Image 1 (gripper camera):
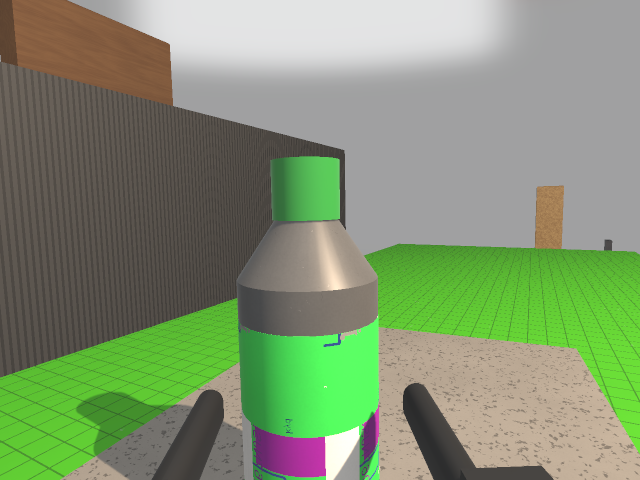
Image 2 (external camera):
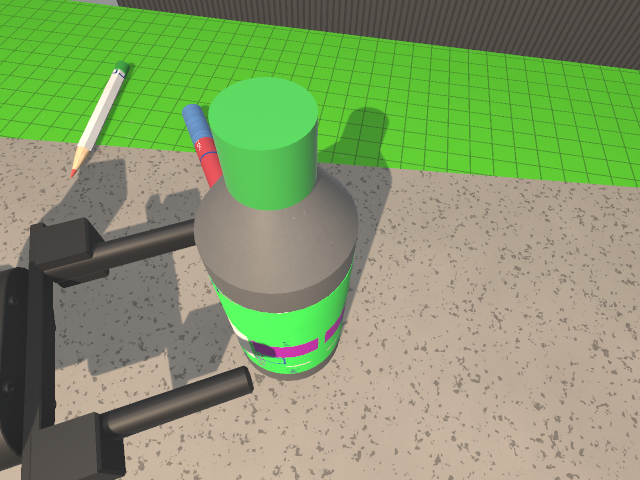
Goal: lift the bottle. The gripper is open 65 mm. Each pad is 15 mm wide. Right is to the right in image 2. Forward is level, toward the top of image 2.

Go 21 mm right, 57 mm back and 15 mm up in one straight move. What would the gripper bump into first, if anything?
The bottle
